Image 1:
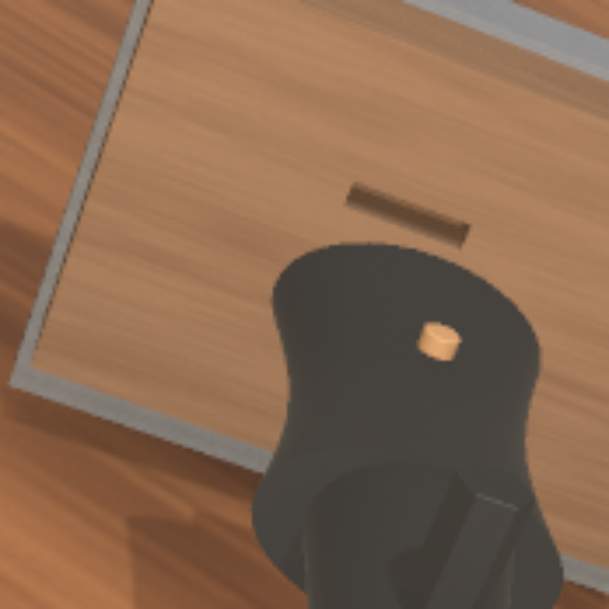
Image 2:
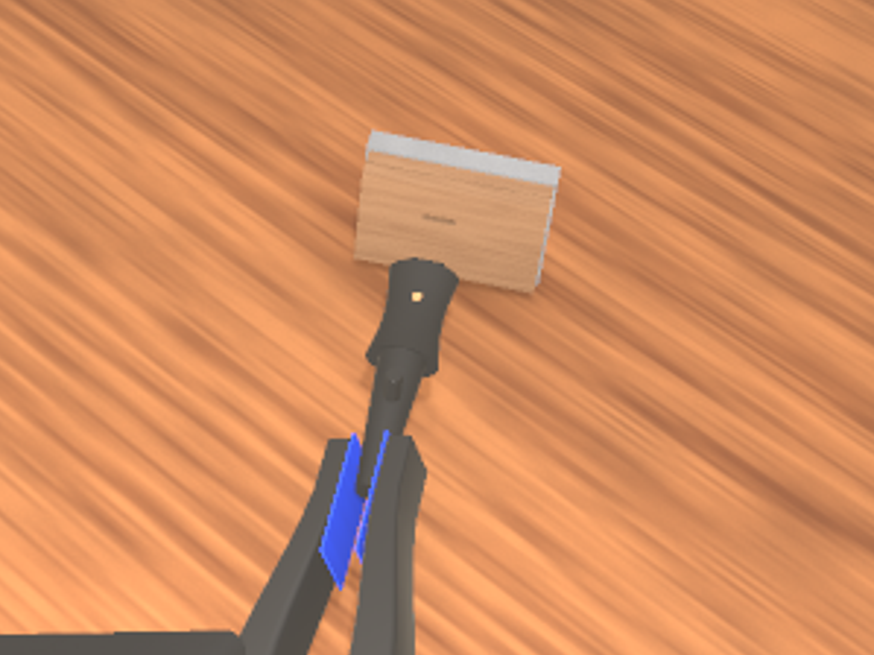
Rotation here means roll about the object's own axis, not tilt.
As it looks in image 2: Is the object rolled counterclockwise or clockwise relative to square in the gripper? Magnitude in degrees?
clockwise, 22°
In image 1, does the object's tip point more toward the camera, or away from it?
away
